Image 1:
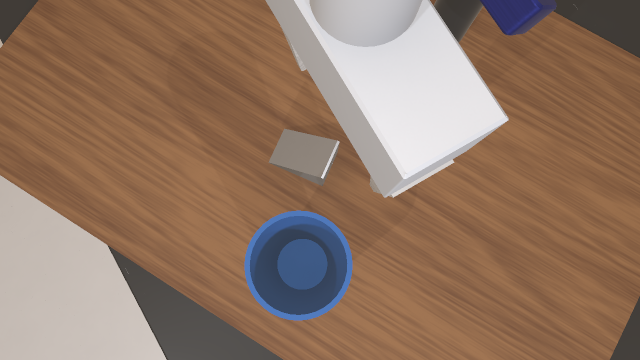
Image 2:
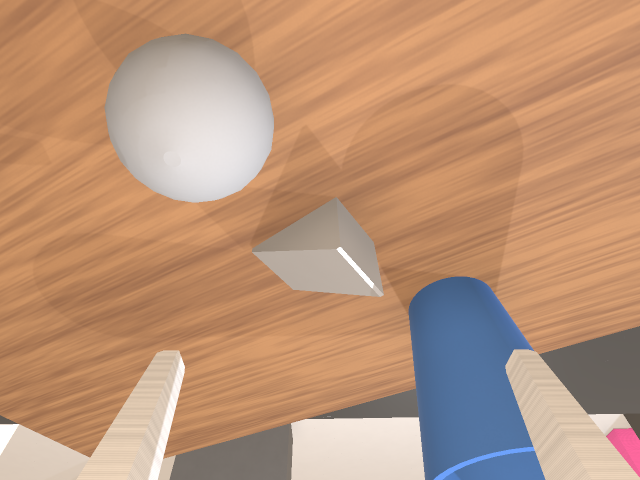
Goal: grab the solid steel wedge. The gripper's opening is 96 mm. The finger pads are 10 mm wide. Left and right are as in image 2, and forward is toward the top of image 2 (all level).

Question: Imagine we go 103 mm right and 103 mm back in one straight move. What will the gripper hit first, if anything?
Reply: The cup
